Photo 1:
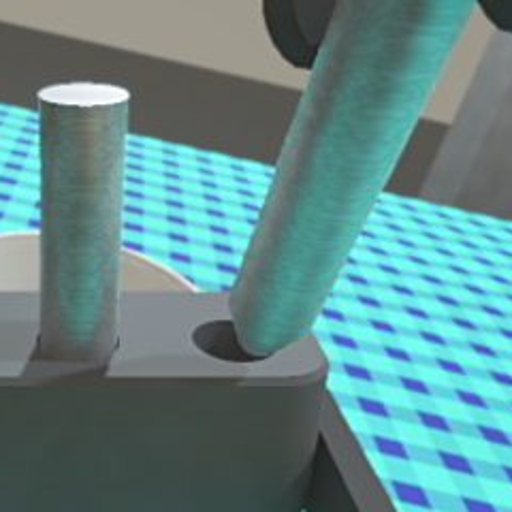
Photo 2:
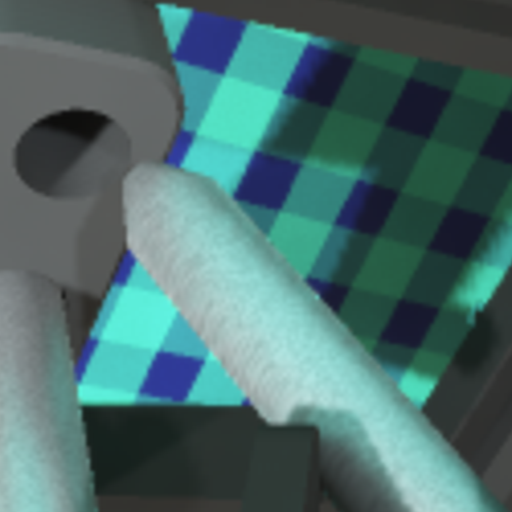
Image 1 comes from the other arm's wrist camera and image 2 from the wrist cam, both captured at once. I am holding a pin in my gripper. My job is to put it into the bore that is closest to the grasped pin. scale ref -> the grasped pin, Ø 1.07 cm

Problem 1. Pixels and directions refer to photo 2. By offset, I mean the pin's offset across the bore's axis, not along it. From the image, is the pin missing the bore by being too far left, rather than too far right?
No
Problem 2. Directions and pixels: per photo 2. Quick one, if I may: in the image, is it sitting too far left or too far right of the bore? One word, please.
right
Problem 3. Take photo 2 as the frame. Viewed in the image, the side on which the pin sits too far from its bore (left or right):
Right
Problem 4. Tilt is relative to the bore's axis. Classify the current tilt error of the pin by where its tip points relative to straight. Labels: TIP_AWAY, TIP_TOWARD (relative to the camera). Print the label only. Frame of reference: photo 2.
TIP_TOWARD
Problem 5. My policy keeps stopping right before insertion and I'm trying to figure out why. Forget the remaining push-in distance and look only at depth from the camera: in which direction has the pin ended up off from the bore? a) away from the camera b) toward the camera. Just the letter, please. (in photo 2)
a
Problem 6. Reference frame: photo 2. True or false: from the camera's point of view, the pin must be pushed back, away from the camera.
False
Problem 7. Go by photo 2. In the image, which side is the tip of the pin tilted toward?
Left
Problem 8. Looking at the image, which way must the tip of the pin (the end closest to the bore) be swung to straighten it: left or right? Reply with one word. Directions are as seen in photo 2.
right
